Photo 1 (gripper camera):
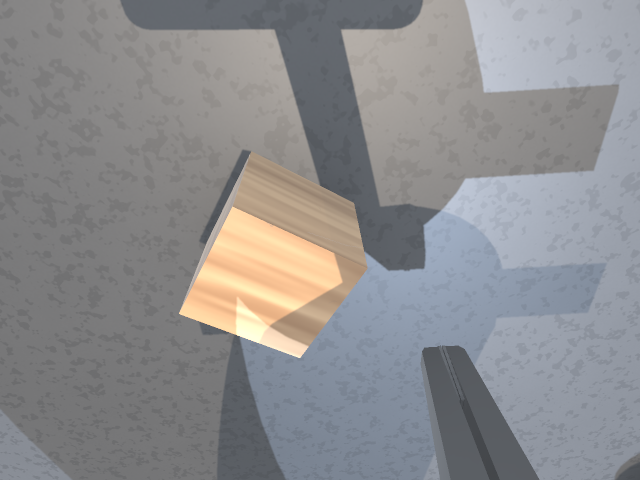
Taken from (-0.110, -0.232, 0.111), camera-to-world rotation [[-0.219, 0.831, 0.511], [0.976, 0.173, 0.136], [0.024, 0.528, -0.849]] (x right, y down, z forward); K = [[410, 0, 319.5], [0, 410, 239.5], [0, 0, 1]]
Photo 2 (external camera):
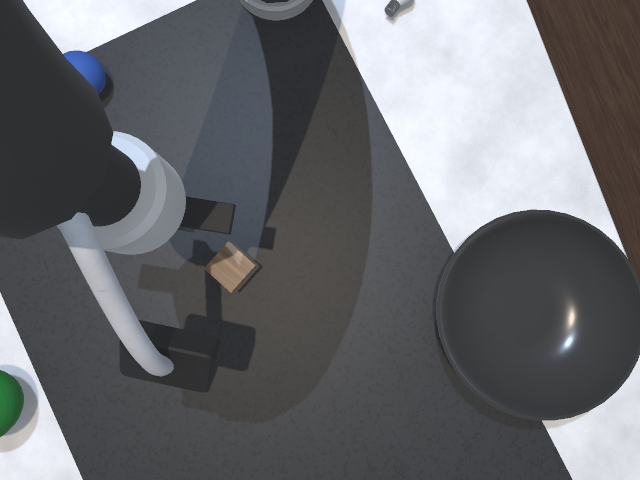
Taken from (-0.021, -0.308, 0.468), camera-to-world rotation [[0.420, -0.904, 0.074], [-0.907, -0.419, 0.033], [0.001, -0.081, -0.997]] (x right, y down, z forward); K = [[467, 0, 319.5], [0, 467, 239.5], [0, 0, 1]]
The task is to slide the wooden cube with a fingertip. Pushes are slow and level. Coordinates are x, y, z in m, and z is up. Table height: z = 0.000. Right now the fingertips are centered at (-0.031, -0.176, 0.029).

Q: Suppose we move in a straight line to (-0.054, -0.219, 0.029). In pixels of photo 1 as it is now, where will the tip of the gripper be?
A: (310, 264)

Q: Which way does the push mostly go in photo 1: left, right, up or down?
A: left

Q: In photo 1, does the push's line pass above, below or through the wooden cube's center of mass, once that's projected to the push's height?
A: Above it

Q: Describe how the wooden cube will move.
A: It slides, and turns counterclockwise by about 25° (seen from above).

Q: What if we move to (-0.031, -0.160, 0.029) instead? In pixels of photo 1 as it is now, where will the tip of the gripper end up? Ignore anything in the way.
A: (492, 359)

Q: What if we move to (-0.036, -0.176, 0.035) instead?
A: (453, 357)

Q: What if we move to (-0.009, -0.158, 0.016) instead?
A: (457, 374)
